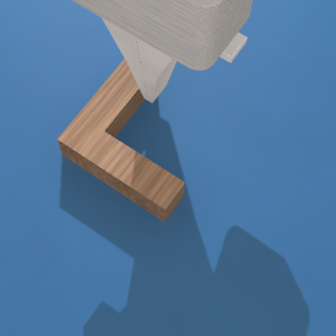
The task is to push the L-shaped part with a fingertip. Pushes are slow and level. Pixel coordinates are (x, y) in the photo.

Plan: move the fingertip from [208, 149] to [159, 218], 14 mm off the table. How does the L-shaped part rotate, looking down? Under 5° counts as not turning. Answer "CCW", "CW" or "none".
CW
